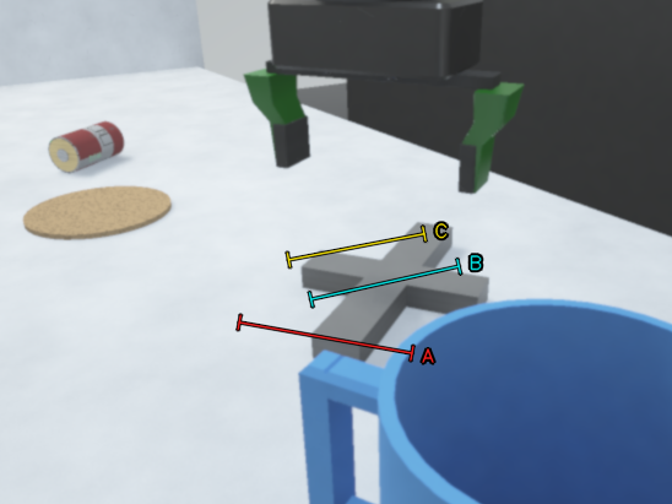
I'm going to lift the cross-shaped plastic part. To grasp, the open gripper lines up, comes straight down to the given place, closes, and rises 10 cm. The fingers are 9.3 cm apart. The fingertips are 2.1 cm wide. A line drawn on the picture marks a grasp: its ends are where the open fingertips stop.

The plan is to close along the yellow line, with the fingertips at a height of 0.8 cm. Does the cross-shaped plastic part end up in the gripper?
No.
